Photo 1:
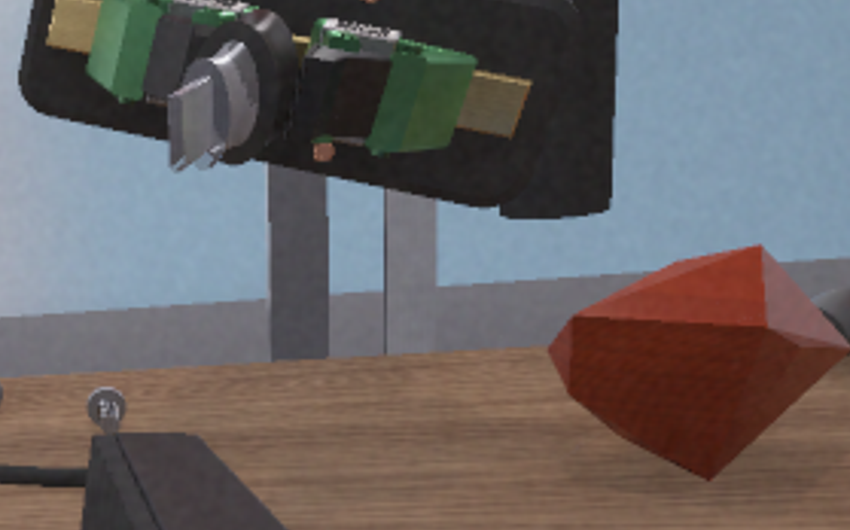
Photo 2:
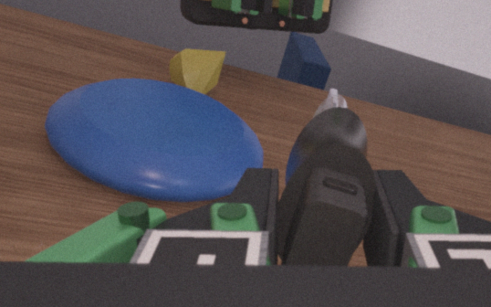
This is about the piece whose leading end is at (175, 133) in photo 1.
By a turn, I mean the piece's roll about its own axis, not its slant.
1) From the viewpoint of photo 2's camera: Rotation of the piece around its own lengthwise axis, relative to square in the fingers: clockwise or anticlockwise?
Clockwise

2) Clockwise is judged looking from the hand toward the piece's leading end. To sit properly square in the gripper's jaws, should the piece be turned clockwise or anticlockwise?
Anticlockwise

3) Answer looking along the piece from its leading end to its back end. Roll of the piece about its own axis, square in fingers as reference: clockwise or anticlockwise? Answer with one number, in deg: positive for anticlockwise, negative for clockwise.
+16
